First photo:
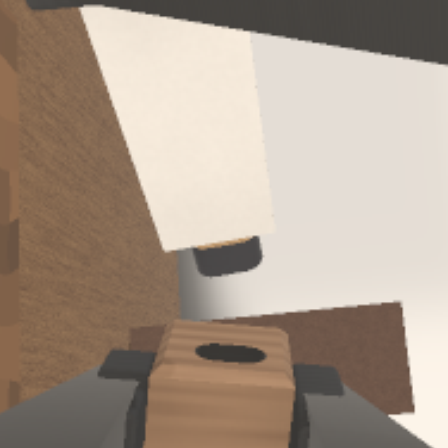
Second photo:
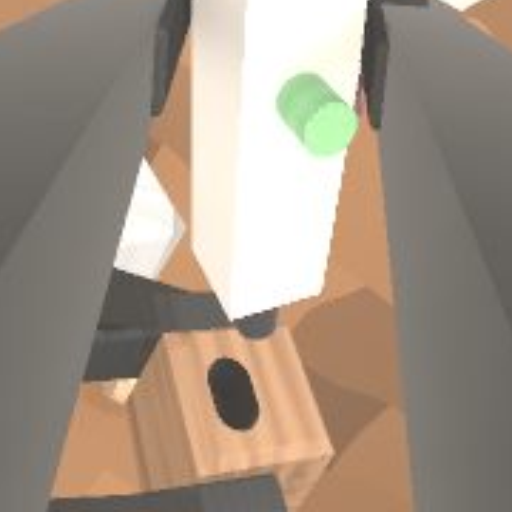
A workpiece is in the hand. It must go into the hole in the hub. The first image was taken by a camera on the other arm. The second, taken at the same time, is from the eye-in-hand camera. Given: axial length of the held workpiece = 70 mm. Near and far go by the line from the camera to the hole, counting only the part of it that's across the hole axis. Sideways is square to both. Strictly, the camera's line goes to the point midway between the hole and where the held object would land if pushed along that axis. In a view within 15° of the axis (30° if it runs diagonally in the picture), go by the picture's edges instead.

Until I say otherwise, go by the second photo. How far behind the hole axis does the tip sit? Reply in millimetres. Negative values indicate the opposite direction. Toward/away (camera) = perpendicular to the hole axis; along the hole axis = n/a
-1.5

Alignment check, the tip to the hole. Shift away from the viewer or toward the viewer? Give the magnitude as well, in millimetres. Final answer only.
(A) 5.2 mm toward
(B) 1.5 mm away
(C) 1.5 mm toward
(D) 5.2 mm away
B

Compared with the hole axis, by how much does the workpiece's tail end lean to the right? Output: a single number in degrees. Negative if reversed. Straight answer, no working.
-22
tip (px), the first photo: (230, 264)
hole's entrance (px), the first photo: (230, 353)
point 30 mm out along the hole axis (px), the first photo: (251, 132)
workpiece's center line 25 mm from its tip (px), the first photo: (187, 73)
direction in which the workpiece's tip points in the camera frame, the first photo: [0.15, 0.87, 0.47]
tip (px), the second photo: (250, 315)
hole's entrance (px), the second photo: (233, 392)
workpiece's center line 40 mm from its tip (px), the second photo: (275, 16)
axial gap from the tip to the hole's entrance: 13.3 mm
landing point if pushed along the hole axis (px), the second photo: (209, 387)
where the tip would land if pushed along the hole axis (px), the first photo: (221, 361)

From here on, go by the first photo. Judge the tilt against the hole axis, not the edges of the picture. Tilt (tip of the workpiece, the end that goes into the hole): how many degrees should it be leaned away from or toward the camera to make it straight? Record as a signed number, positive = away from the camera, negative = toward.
-16°
